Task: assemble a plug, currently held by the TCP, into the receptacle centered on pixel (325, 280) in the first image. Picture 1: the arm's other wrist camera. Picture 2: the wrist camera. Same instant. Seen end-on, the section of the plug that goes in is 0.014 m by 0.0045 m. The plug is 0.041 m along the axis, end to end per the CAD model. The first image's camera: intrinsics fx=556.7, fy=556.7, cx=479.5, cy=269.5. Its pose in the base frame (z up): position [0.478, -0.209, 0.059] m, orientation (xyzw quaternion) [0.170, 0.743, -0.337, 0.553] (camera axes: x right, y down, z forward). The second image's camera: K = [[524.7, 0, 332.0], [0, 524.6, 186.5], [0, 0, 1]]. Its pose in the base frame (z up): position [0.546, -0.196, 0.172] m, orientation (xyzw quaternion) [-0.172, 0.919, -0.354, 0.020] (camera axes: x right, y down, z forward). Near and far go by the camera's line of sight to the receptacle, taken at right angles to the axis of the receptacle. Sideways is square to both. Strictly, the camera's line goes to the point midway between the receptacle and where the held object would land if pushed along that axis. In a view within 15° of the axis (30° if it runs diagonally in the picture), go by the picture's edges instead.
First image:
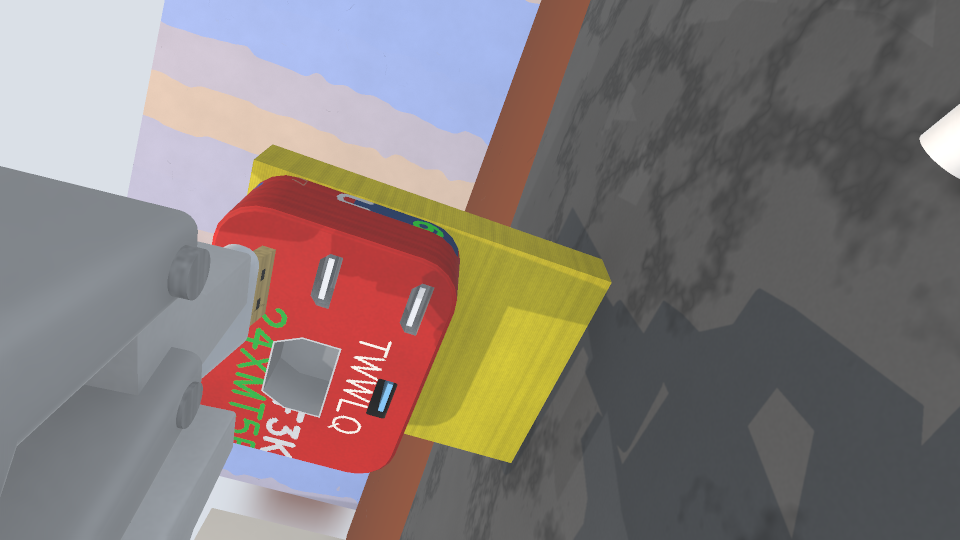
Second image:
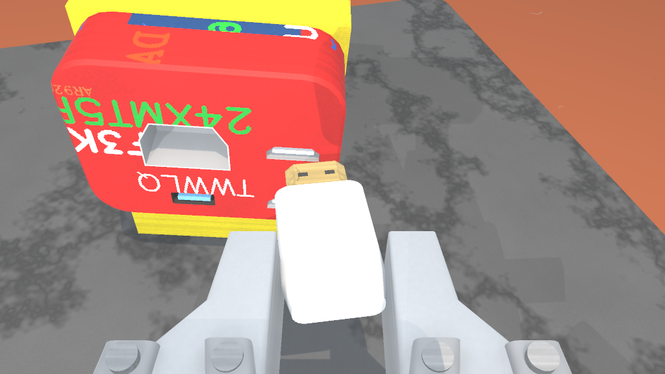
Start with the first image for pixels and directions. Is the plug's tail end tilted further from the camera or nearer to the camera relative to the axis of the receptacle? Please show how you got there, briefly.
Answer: Tip at (260, 278)
10 mm back along its center line: (233, 296)
If it were straight, that would be at (240, 305)
The difference has a component of 3.6 px nearer to the camera
At about 4.51 px/mm, that's 3.6 / 4.51 = 0.8 mm
Its tail end leans asin(0.8 / 10) = 5° that way, so its tip points further from the camera
Answer: Nearer
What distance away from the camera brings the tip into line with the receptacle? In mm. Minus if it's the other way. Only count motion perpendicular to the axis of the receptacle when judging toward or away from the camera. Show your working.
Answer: The first image: tip at (260, 278), receptacle at (325, 280)
The second image: tip at (314, 169), receptacle at (293, 154)
Let g be the gap along the axis, d the offset away from the first image's camera, and s the offset to the right in the first image
s ≈ -11.6 mm
In the first image it looks 5.0 mm out along the axis: 0.54 g + 0.84 d + 0.07 s = 5.0
In the second image it looks 3.2 mm out along the axis: 0.71 g - 0.16 d + 0.69 s = 3.2
Solving: g = 15.1 mm, d = -2.8 mm
Answer: 2.8
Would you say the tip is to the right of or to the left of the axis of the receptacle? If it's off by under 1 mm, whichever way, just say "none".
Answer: Left
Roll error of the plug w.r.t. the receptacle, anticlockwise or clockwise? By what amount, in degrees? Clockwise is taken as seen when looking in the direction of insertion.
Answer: Anticlockwise, 5 degrees
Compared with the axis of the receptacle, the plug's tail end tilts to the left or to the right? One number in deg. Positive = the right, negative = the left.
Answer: -10
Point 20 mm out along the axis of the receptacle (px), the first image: (300, 330)
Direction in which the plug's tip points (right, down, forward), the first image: [0.10, -0.31, 0.94]
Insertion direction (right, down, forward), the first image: [0.00, -0.47, 0.88]
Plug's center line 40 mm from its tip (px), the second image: (338, 307)
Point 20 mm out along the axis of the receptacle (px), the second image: (289, 212)
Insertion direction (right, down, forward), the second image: [0.00, -0.75, 0.66]
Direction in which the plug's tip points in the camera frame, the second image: [-0.13, -0.64, 0.75]
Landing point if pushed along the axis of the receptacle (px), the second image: (315, 126)
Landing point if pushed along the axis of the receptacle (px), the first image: (284, 245)
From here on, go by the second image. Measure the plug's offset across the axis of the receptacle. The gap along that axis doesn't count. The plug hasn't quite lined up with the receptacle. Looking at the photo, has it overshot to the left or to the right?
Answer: It has overshot to the right.
